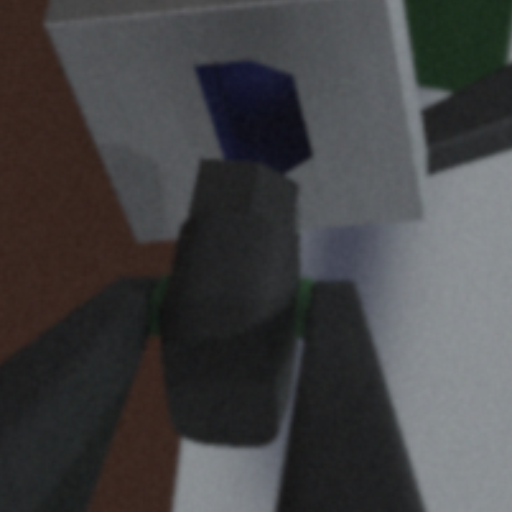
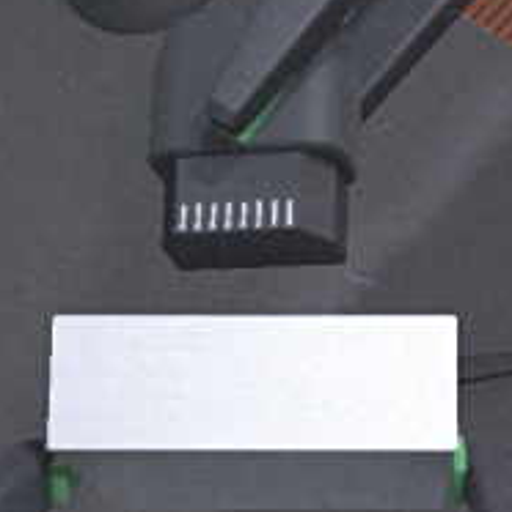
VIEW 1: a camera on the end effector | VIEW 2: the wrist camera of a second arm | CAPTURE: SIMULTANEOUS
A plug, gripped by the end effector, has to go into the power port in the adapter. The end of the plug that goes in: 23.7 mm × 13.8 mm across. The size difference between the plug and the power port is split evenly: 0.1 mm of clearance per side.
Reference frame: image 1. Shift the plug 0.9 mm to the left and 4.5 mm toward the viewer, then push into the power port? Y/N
No. Swing the plug's rear end 3° to the right, pivoting on its leading end. Roll it 10° anticlockwise, as seen from its rear end. Then make that move, and guide it straight in.
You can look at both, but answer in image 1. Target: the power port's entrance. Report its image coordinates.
[258, 121]
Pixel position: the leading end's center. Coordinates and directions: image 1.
[253, 218]
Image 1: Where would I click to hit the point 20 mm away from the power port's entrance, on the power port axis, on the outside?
[246, 221]
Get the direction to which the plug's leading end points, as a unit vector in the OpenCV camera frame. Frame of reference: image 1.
[0.09, -0.78, 0.62]
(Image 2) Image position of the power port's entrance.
[281, 360]
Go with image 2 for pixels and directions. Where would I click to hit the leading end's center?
[249, 250]
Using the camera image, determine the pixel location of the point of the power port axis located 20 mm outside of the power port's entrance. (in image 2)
[283, 215]
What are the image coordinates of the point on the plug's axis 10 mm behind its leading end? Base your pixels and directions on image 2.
[252, 181]
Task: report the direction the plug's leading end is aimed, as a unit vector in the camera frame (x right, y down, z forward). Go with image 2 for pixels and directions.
[-0.02, 0.97, -0.23]
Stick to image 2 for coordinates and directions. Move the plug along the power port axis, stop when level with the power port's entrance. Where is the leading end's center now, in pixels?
[247, 361]
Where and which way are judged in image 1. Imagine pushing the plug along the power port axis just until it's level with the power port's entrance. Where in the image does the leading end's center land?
[261, 143]
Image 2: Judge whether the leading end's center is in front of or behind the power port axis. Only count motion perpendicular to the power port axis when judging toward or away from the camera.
behind
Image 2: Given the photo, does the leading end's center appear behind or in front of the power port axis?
behind
